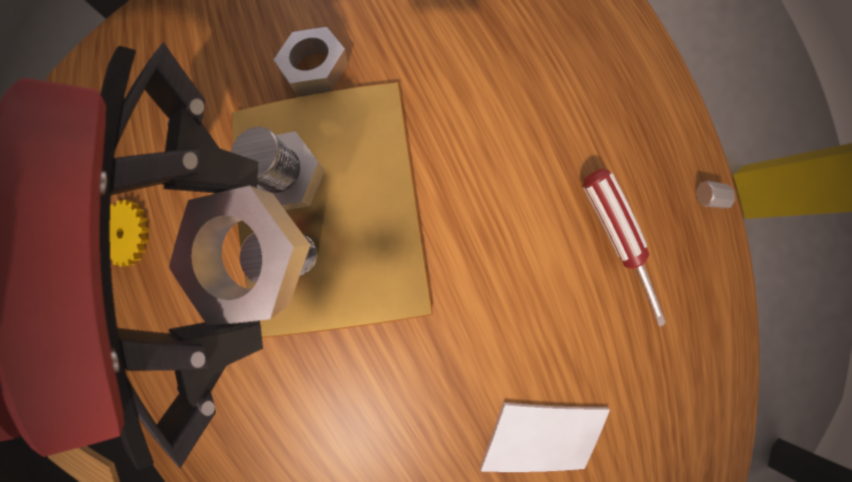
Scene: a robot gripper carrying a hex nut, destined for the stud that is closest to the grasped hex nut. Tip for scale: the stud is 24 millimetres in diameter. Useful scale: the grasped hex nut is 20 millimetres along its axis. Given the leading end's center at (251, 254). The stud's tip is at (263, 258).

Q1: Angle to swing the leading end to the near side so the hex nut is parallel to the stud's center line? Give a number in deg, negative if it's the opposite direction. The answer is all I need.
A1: -1
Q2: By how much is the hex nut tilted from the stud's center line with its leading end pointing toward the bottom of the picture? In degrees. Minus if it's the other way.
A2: -2
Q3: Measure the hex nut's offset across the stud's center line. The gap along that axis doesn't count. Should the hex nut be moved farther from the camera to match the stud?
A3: Yes
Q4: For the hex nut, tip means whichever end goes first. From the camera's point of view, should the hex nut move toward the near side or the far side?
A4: Toward the far side.
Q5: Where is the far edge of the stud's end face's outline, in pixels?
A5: (240, 260)
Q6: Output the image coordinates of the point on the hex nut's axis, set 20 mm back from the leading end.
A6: (225, 258)
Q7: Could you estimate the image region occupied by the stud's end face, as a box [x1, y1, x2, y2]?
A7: [240, 231, 287, 284]
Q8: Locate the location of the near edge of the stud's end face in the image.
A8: (287, 255)
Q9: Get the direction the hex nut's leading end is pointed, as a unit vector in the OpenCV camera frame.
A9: [-0.11, -0.02, 0.99]
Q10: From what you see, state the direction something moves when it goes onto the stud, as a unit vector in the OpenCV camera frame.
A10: [-0.12, 0.01, 0.99]
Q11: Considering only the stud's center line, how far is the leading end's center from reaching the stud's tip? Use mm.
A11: 20.8 mm
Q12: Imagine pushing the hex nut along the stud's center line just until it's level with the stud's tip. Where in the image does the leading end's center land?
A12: (271, 252)
